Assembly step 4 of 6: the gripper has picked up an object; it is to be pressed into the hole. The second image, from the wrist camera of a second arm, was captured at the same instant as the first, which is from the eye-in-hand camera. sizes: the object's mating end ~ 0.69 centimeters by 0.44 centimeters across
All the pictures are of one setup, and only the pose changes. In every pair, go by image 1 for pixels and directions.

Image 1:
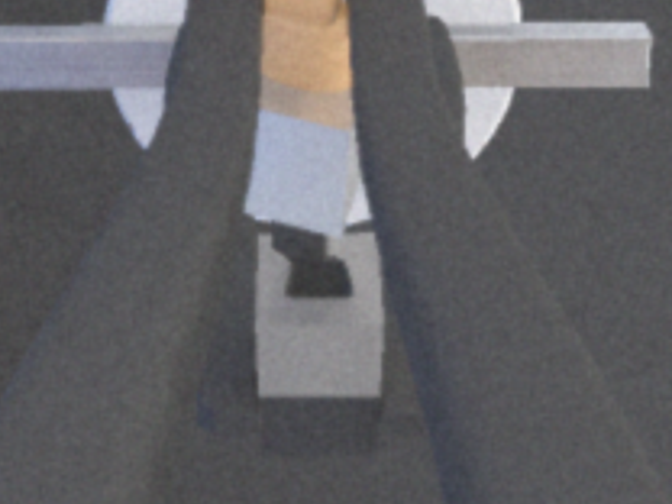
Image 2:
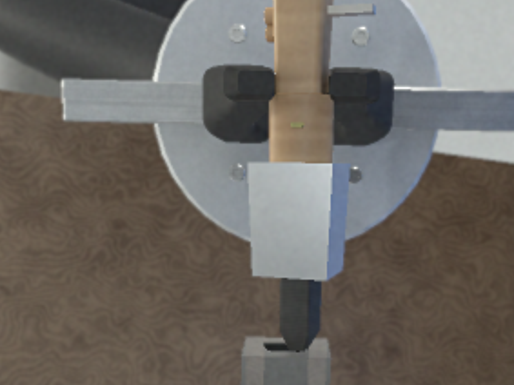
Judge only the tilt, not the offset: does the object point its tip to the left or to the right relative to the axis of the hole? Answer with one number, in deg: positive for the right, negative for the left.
-1

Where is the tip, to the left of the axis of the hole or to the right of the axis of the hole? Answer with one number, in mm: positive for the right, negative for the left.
-1.9

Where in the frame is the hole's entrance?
x=318, y=277

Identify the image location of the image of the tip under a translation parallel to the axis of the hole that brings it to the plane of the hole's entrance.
x=303, y=259

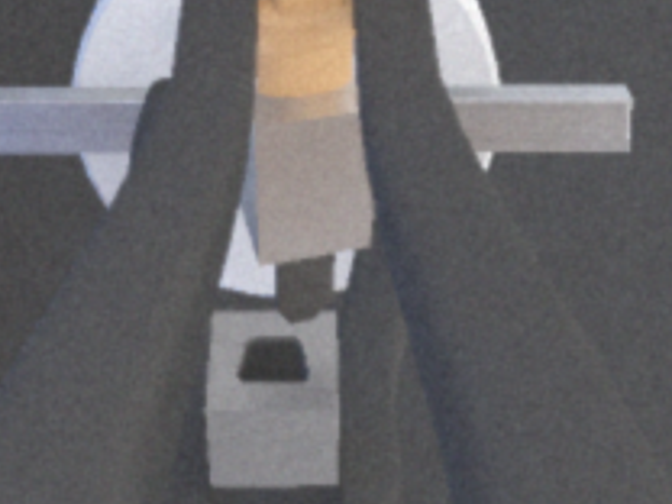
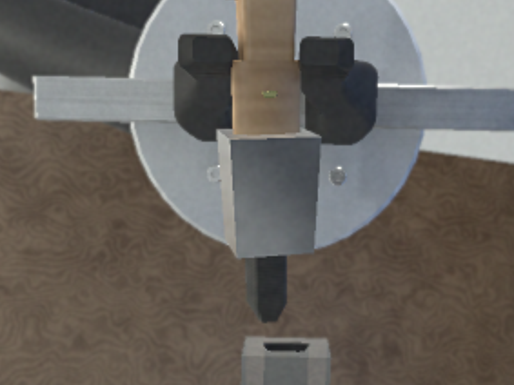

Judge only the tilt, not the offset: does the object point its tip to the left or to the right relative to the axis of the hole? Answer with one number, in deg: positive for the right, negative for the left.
-1

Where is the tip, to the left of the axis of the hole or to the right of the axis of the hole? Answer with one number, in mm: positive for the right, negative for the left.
3.1

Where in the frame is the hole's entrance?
x=273, y=359

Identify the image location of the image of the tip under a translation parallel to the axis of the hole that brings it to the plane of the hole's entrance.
x=300, y=344

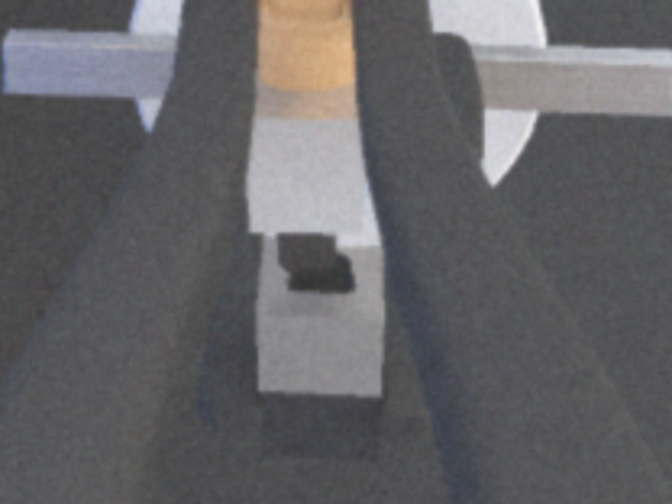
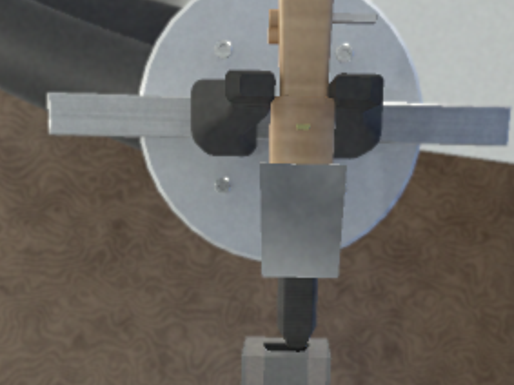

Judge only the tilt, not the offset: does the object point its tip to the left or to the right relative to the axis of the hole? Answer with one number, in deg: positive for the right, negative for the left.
0

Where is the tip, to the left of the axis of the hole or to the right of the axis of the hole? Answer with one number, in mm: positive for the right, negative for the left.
-1.7

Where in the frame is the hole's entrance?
x=321, y=271

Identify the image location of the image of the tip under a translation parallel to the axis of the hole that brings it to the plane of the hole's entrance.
x=307, y=270

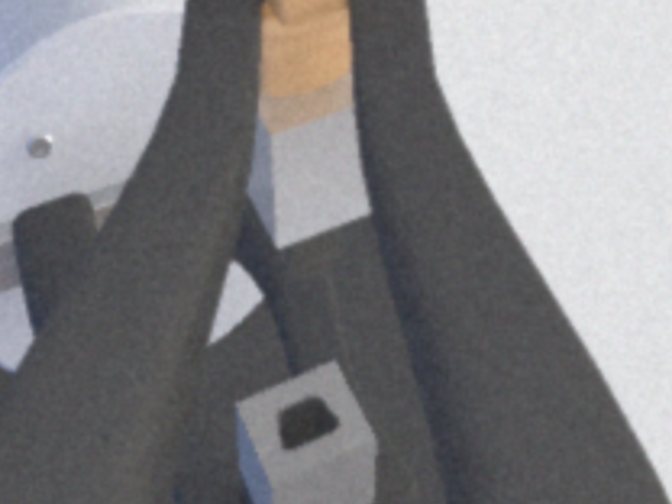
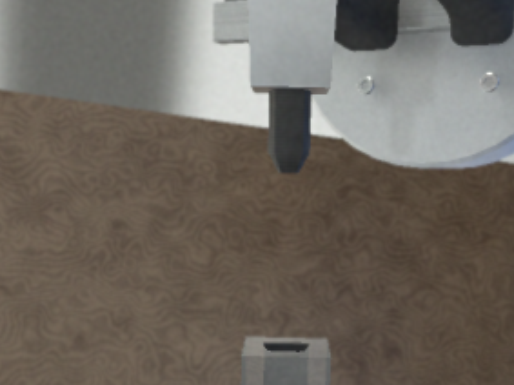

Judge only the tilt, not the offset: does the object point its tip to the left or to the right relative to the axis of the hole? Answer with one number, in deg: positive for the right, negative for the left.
0

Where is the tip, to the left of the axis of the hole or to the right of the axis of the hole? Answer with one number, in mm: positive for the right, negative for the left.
0.4

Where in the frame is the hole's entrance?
x=305, y=421

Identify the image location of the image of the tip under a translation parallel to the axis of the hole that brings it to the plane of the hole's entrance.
x=307, y=421

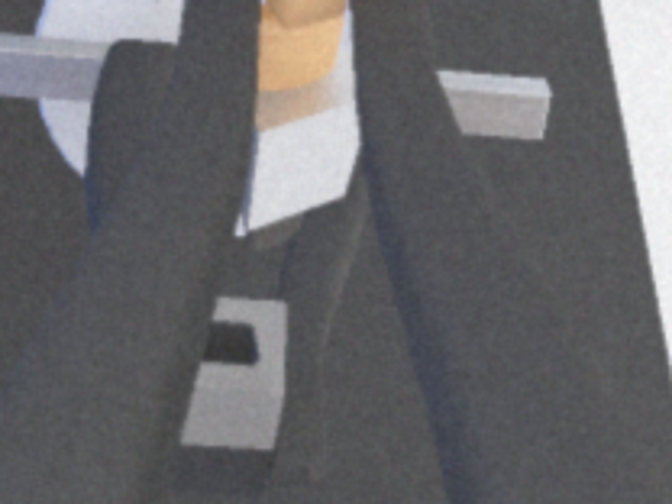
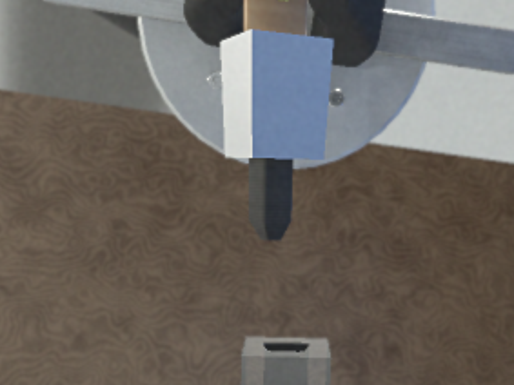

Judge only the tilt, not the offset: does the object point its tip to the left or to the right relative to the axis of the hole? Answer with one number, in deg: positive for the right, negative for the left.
0

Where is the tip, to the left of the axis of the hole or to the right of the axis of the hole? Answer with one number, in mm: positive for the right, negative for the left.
2.5

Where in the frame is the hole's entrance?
x=228, y=342

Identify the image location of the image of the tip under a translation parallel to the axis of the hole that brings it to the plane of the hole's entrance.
x=250, y=325
